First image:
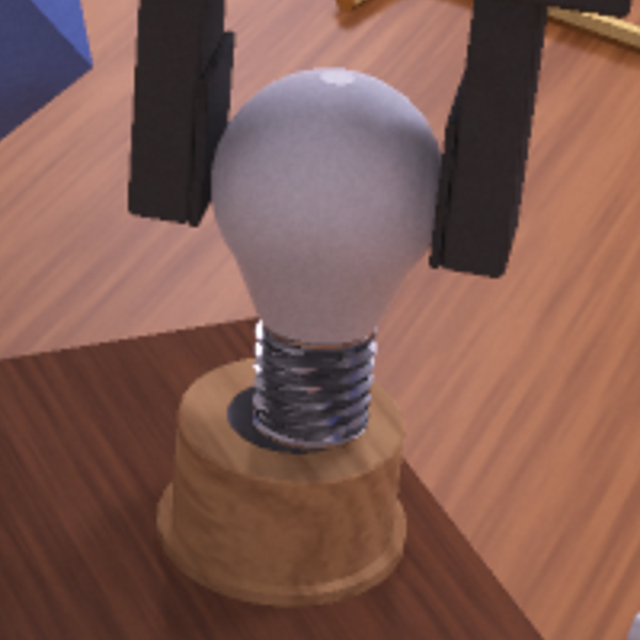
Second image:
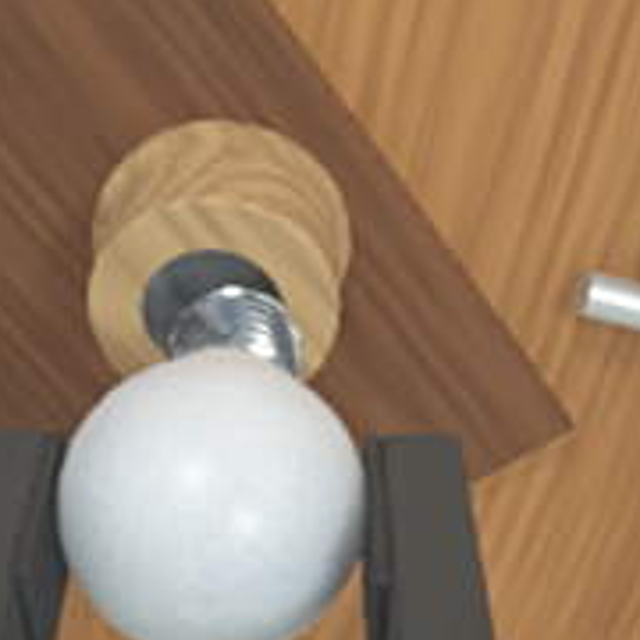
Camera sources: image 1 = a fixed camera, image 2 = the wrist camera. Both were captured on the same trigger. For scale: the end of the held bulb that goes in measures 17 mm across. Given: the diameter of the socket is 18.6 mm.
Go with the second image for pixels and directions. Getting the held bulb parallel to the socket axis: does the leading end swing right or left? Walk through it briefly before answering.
Leading end at (237, 343)
50 mm back along its center line: (200, 589)
If it were straight, that would be at (214, 623)
The difference has a component of 17.3 px left
At about 10.49 px/mm, that's 17.3 / 10.49 = 1.6 mm
Its back end leans asin(1.6 / 50) = 2° that way, so its leading end points right
Final answer: Left
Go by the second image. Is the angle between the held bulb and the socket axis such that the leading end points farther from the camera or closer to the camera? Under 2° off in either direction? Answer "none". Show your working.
If it were straight, the held bulb would be seen about 33° from end-on
It's seen about 28° from end-on
Its back end leans 33 - 28 = 5° closer to the camera, so its leading end points farther from the camera
Final answer: Farther
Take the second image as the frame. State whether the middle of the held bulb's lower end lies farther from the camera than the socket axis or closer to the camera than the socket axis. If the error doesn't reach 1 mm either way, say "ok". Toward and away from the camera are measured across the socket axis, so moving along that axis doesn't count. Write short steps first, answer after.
The second image: leading end at (237, 343), socket at (212, 312)
The first image: leading end at (309, 423), socket at (291, 416)
Let g be the gap along the axis, d the offset away from the second image's camera, and s the offset to the right in the second image
s ≈ 3.5 mm
In the second image it looks 3.6 mm out along the axis: 0.53 g + 0.85 d - 0.02 s = 3.6
In the first image it looks -0.7 mm out along the axis: 0.83 g - 0.54 d - 0.14 s = -0.7
Solving: g = 1.8 mm, d = 3.2 mm
Final answer: Farther
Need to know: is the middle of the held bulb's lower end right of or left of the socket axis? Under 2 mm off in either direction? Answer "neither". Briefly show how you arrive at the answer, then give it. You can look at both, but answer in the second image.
Leading end at (237, 343), socket at (212, 312)
Gap along the axis ≈ 1.8 mm
Pushed straight in, it lands at (237, 335)
Its miss has a component of 27.3 px right
Scale that way ≈ 7.73 px/mm
Offset = 27.3 / 7.73 = 3.5 mm
Final answer: Right
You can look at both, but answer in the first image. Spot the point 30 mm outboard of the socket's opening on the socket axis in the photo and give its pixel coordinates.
(307, 235)
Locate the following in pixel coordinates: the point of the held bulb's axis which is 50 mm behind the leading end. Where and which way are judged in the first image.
(336, 95)
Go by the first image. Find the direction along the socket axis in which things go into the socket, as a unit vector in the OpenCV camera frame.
[-0.10, 0.85, 0.52]
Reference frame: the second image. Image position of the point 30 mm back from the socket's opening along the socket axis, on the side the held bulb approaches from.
(195, 457)
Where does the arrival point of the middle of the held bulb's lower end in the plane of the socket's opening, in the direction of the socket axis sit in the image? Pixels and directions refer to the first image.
(308, 433)
